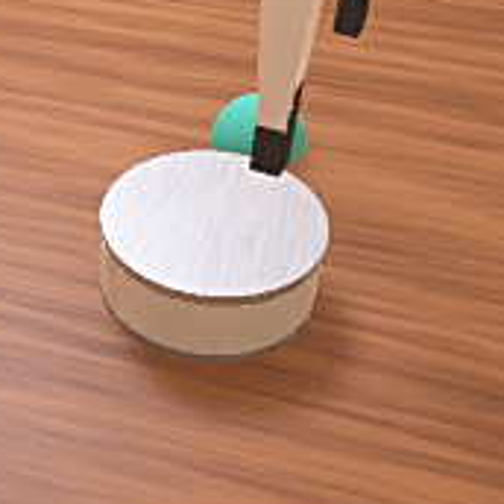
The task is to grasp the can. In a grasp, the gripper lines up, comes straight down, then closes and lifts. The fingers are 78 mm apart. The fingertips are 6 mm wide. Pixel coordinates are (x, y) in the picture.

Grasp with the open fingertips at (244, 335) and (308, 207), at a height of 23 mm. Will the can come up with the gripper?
No
